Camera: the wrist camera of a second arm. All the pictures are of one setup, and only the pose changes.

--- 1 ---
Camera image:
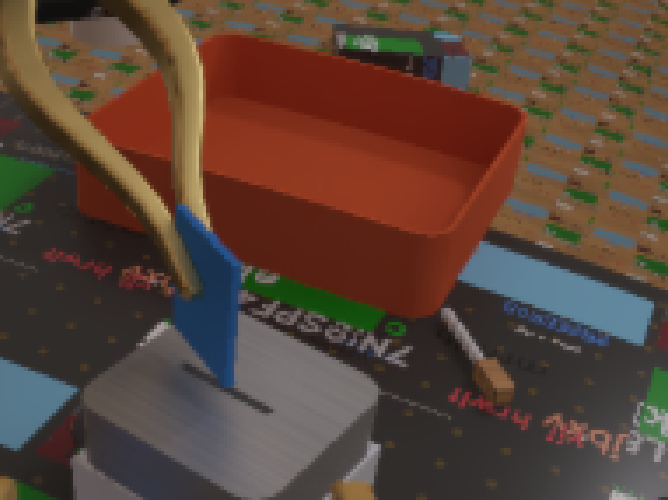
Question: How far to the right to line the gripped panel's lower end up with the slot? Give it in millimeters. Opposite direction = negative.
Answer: 6.8
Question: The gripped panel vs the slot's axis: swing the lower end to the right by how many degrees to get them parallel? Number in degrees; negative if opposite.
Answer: 0
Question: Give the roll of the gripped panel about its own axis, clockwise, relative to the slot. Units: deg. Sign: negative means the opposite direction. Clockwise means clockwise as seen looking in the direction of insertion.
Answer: 23
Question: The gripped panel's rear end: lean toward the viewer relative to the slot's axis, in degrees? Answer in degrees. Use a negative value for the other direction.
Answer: 1
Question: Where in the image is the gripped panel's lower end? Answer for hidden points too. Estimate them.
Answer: (202, 355)
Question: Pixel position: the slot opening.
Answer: (224, 387)
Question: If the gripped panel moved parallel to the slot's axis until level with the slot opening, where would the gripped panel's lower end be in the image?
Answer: (201, 369)
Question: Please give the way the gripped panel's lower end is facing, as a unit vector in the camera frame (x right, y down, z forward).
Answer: [-0.04, 0.69, 0.72]

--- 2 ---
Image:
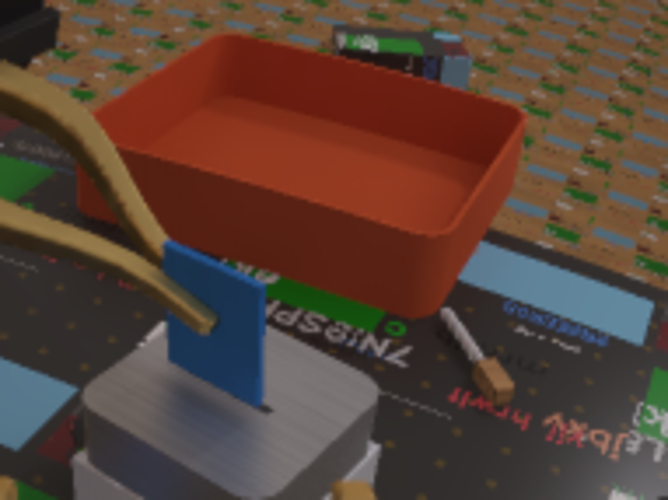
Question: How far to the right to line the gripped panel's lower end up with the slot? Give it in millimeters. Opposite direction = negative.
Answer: 3.0
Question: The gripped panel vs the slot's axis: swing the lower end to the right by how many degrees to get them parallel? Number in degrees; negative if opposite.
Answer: -3
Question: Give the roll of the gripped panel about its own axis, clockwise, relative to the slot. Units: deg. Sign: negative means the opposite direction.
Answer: 0
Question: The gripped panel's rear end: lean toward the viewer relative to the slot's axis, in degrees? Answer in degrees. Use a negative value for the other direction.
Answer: 3
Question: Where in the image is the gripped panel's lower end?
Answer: (214, 382)
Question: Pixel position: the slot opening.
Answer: (224, 387)
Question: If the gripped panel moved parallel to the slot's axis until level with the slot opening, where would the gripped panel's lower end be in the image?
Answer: (214, 390)
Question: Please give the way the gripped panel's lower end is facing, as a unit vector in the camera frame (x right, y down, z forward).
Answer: [0.01, 0.67, 0.74]

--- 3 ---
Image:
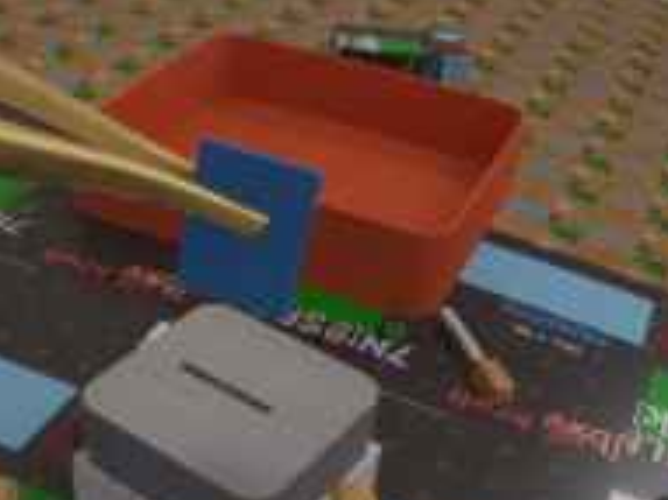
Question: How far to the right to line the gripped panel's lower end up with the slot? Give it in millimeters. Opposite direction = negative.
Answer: 0.1
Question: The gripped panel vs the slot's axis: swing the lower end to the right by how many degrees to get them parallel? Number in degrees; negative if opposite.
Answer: 8
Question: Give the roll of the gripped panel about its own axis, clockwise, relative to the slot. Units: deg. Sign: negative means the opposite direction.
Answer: -17
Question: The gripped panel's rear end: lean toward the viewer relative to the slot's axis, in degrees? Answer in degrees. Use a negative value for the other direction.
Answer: -10
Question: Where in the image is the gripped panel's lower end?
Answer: (229, 301)
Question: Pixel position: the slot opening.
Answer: (224, 387)
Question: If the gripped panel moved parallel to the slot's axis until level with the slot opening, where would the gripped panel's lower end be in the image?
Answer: (224, 387)
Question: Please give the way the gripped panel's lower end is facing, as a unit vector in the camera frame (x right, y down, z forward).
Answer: [-0.19, 0.80, 0.56]

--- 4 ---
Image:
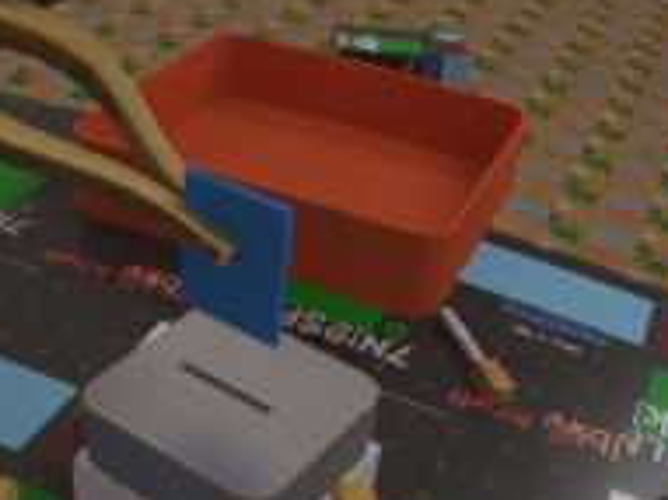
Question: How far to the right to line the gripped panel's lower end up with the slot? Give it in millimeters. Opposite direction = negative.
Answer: 0.0
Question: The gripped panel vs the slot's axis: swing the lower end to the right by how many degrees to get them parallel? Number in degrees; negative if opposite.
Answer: 0
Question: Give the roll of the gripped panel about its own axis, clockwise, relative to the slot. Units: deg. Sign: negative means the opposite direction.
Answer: 0
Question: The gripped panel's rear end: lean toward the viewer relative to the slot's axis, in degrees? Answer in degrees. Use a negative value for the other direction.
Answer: 0
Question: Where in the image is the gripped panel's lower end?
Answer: (228, 322)
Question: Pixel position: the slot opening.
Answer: (224, 387)
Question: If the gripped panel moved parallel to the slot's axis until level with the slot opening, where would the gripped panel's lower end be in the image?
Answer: (224, 387)
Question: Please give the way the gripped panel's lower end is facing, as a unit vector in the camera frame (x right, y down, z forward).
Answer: [-0.04, 0.71, 0.70]

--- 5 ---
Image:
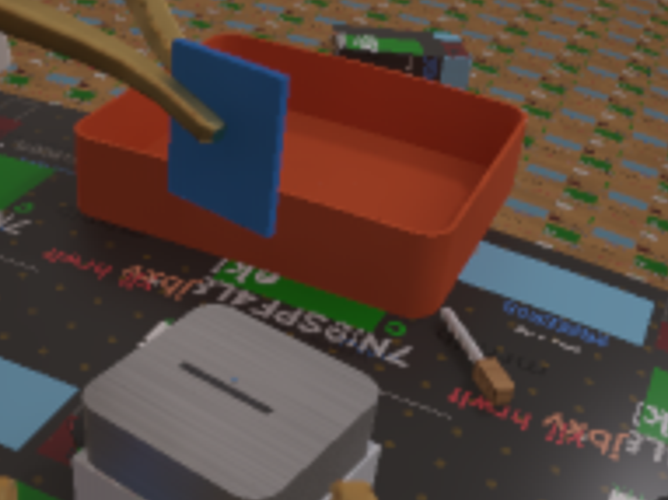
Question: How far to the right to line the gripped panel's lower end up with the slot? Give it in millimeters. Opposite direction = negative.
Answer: 3.9
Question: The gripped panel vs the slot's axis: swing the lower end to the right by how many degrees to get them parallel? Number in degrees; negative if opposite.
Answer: 1
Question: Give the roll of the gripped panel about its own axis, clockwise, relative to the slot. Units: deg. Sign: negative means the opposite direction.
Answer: 2
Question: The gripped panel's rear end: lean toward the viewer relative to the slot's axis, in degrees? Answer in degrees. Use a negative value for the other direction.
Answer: 0
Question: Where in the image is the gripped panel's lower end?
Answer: (219, 212)
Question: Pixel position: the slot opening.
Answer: (224, 387)
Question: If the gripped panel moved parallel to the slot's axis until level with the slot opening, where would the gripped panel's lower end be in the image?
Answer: (210, 395)
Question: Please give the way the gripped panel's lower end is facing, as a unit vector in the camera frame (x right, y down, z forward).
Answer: [-0.05, 0.70, 0.71]

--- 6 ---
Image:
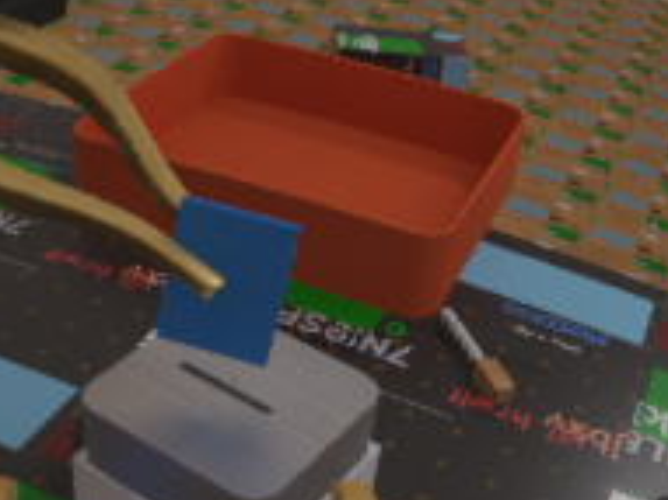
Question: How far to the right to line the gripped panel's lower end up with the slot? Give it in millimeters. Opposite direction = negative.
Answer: 4.4
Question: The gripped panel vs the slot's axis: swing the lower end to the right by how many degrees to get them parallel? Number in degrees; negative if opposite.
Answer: 9
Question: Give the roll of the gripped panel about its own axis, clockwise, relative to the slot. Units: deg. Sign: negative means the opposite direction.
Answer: -24
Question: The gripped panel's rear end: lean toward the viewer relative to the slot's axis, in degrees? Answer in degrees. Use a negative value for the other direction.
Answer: -11
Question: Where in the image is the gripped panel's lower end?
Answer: (210, 350)
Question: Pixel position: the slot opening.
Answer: (224, 387)
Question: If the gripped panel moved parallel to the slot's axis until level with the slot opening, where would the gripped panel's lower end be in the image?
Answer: (209, 385)
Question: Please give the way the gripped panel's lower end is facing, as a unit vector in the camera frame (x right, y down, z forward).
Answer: [-0.19, 0.81, 0.55]

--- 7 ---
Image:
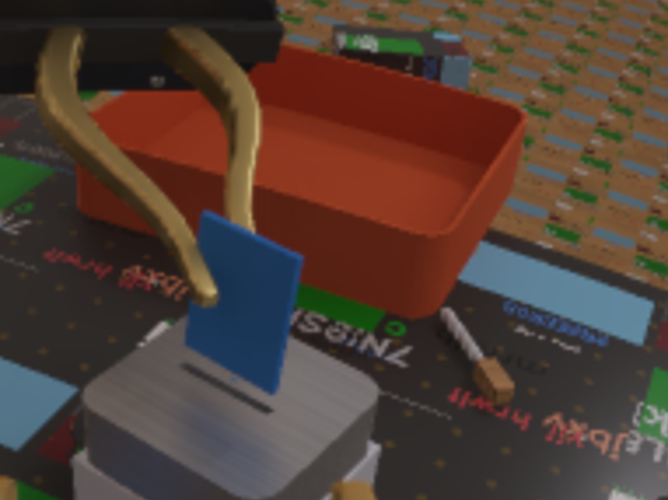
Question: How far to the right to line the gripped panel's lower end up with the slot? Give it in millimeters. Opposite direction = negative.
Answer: -1.0
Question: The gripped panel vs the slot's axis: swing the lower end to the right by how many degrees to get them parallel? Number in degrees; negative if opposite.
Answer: 5
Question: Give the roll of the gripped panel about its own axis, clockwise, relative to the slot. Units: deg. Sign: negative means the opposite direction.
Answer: 3
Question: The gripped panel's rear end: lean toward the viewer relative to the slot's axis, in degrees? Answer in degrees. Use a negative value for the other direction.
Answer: -6
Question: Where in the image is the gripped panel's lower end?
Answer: (229, 368)
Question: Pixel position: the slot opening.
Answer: (224, 387)
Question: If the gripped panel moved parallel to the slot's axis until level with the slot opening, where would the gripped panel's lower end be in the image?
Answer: (228, 394)
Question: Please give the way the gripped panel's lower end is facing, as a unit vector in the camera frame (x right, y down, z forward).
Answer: [-0.12, 0.77, 0.62]

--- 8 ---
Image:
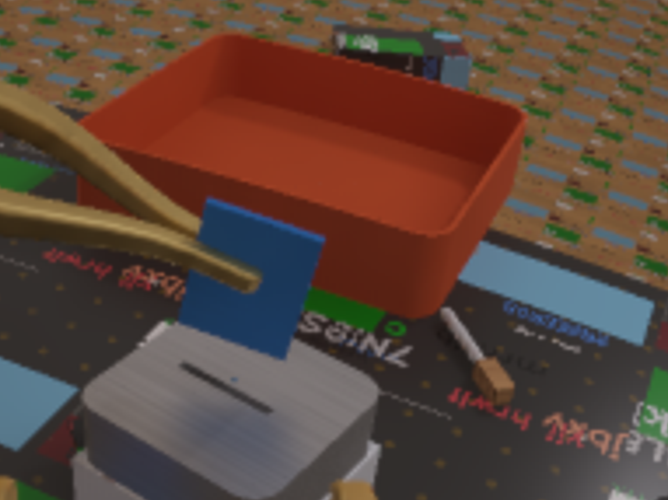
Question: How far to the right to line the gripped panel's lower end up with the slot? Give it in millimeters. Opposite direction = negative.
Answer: -1.2
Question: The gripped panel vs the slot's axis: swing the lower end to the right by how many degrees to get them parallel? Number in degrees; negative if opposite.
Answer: 9
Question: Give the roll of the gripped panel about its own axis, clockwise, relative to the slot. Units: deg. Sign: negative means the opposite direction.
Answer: -22
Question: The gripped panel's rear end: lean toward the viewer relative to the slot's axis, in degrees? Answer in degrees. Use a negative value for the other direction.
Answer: 2
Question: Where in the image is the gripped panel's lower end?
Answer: (232, 339)
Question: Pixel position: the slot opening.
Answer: (224, 387)
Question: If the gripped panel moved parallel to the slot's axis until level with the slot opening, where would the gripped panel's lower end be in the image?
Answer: (229, 374)
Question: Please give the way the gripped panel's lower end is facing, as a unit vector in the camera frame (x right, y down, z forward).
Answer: [-0.20, 0.66, 0.73]
